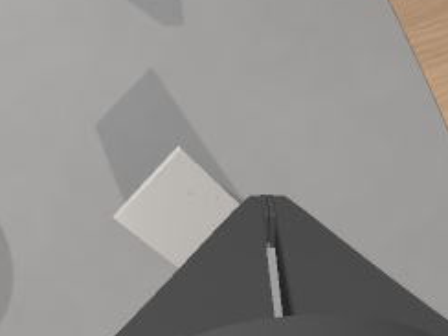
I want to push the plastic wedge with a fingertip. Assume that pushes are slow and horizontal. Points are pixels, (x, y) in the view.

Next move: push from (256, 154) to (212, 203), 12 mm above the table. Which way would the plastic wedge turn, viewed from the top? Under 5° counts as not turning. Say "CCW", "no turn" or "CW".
CW
